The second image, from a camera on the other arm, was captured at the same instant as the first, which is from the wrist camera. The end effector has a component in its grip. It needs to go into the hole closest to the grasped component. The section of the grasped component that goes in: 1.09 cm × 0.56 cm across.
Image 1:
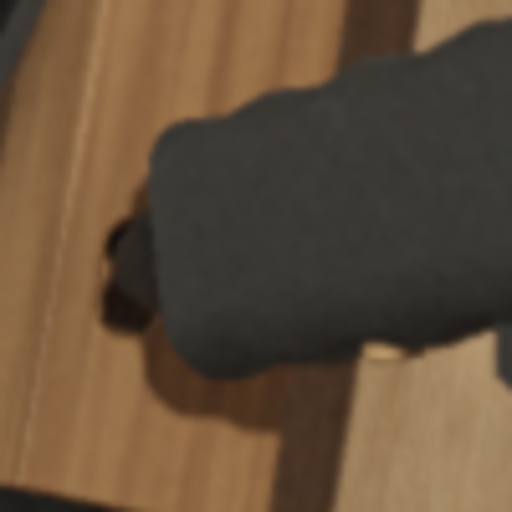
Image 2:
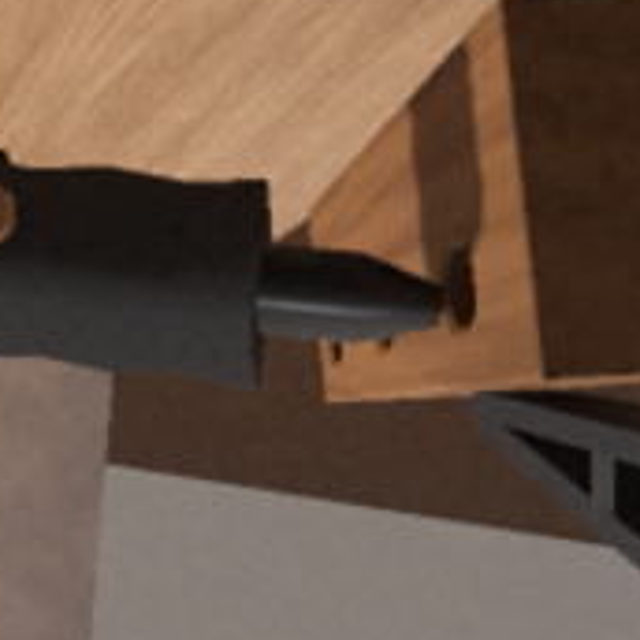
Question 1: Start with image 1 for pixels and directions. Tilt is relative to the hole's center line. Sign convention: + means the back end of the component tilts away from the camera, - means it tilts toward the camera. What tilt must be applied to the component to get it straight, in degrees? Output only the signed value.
-12
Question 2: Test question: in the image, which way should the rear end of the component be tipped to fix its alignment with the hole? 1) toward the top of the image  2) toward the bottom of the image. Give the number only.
2
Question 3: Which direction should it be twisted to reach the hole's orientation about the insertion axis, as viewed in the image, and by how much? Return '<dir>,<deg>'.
clockwise,14
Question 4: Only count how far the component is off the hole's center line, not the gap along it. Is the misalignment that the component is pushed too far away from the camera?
No
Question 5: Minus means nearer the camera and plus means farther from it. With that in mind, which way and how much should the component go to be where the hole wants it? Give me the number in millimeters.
+1.2 mm
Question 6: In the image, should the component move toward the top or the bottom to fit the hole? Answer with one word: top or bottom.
bottom
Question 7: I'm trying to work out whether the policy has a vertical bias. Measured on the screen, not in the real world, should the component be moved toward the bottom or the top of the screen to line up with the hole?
Bottom
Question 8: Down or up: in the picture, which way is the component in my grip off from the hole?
up
